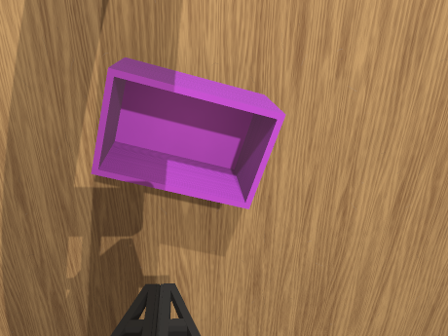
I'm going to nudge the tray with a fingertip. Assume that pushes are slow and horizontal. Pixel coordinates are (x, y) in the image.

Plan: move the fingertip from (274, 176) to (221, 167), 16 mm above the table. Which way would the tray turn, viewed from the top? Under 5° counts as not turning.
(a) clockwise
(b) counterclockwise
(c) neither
a
